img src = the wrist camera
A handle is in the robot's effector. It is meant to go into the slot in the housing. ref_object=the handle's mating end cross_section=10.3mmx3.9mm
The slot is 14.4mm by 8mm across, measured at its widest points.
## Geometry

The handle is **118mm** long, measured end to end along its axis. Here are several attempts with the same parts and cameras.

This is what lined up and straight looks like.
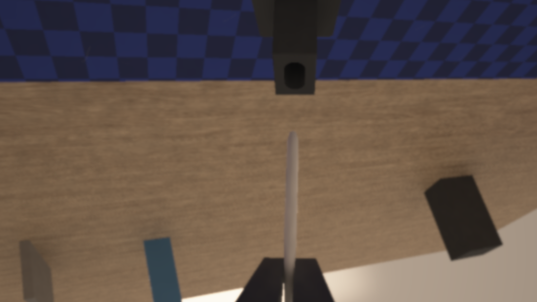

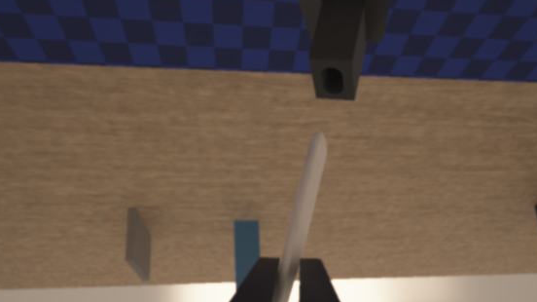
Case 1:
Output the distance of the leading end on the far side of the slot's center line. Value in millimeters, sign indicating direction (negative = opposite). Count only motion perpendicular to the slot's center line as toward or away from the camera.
-4
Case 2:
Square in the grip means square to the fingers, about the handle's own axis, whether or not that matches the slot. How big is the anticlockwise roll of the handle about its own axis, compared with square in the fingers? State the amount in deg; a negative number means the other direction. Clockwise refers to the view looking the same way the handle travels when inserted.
+22
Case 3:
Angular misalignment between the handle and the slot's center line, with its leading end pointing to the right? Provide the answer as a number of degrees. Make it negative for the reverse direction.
+1
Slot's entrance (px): (332, 81)
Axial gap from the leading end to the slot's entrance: 26 mm

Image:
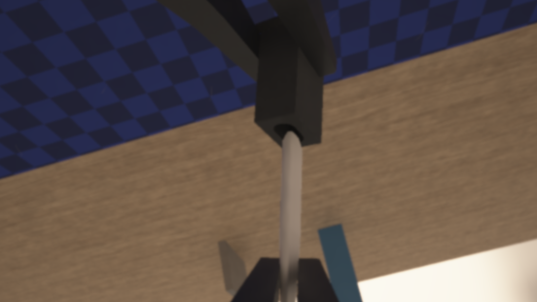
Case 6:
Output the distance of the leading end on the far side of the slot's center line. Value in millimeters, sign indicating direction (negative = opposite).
+1
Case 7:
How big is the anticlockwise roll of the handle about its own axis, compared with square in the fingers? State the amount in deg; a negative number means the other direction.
+27
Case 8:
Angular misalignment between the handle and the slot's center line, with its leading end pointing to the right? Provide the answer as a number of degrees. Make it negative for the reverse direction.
-1
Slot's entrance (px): (288, 133)
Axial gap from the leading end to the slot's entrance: 0 mm

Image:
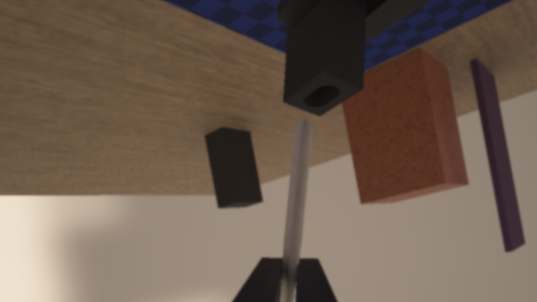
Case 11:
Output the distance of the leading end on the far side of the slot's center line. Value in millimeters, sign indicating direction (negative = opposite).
0
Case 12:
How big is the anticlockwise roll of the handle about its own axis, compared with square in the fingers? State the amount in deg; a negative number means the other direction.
-19
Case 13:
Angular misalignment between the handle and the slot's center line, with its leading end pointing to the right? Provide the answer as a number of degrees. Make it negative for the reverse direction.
+3
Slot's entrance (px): (321, 96)
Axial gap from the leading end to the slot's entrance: 9 mm
